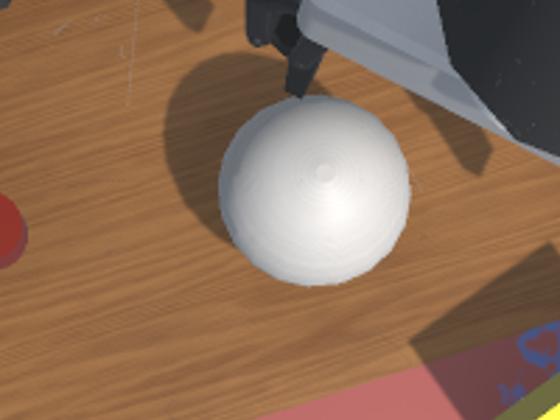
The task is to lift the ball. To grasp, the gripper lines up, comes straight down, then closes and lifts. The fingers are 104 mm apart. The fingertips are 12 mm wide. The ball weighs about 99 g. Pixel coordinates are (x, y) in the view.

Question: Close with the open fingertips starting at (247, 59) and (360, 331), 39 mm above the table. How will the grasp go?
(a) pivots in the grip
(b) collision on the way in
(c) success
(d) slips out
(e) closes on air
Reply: c
